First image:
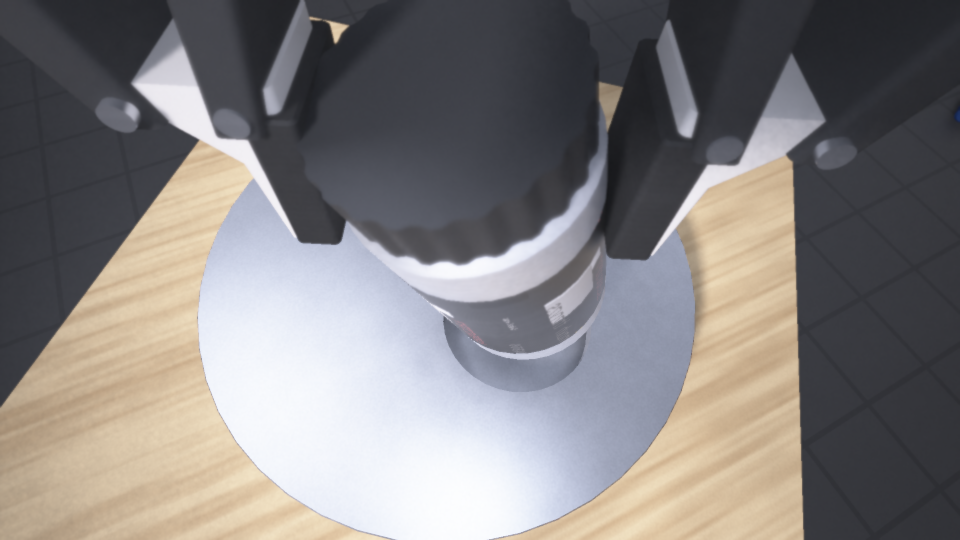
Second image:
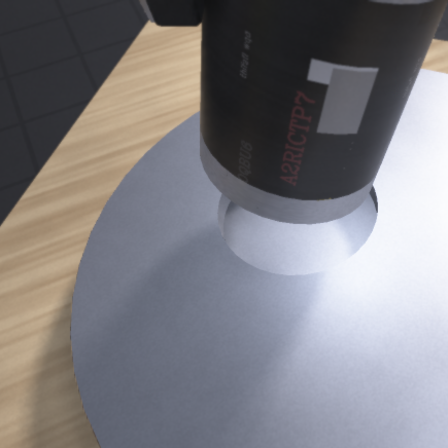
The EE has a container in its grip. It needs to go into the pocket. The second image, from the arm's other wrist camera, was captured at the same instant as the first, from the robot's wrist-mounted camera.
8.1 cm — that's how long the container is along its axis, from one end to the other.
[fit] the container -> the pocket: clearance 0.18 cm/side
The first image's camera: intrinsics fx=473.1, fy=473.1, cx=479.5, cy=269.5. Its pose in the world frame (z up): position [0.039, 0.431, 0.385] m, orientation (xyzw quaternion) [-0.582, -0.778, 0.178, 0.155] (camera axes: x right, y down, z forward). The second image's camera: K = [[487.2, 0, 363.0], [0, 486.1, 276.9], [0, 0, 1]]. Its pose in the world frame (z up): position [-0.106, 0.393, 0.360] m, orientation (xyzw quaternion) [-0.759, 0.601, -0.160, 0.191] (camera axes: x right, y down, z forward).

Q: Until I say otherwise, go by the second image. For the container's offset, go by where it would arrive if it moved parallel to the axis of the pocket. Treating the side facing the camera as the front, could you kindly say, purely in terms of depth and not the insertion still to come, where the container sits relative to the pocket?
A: In front of it
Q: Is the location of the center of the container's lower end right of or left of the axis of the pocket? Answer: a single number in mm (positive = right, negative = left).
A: -0.5
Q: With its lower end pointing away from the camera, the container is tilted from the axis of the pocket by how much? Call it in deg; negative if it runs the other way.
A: -3
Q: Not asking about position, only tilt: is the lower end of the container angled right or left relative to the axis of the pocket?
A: left
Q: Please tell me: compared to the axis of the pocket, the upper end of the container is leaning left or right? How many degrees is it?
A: right, 16 degrees
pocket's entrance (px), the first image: (517, 317)
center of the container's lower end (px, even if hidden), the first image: (525, 283)
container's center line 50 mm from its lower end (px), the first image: (487, 199)
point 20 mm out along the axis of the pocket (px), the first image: (524, 292)
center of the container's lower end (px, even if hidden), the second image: (289, 163)
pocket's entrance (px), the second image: (298, 205)
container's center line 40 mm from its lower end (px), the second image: (320, 16)
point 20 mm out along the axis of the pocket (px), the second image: (290, 160)
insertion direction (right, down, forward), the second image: [-0.01, 0.48, 0.88]
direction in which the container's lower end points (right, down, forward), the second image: [-0.28, 0.56, 0.78]
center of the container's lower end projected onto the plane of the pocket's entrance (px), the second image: (297, 211)
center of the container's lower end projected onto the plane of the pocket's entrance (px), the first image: (517, 311)
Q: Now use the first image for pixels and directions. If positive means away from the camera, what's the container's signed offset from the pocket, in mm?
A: +2.3 mm
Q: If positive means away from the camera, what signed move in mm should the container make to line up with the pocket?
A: -2.3 mm
